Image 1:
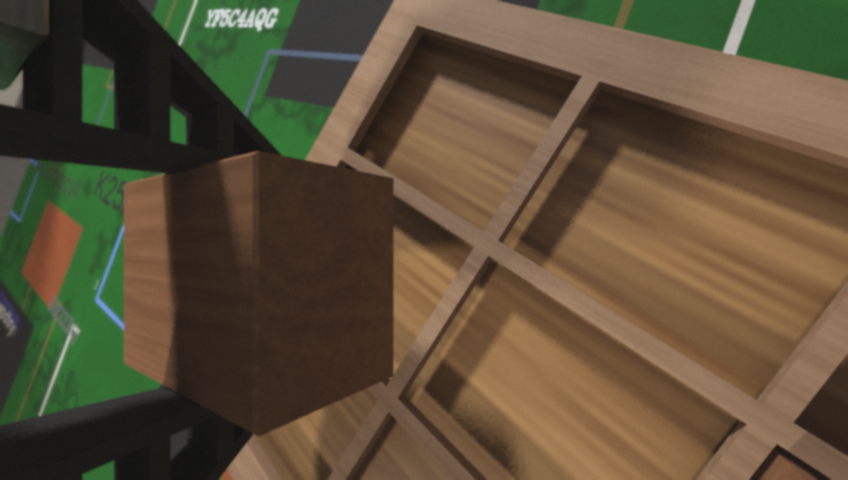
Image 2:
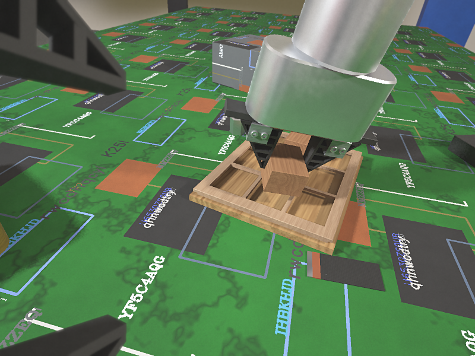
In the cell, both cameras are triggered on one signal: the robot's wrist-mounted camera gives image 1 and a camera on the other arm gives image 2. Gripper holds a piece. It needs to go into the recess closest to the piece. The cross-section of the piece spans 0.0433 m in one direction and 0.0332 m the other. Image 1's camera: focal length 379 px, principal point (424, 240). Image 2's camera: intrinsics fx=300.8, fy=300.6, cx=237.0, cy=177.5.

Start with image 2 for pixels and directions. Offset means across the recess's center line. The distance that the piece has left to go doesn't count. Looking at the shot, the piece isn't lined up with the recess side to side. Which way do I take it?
Left
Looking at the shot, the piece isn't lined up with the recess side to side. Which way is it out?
Right
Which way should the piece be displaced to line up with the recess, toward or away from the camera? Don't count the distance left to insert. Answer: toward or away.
toward
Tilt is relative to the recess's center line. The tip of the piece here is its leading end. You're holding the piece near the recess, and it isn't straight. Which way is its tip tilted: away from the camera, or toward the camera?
away
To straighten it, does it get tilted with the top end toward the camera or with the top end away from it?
Top away
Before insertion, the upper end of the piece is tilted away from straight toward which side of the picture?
Right
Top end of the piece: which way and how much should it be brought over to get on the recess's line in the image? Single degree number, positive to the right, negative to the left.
-12°
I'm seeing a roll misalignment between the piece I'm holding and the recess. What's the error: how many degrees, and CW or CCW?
30° CCW
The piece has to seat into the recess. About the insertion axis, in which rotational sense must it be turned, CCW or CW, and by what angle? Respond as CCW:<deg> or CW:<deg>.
CW:30
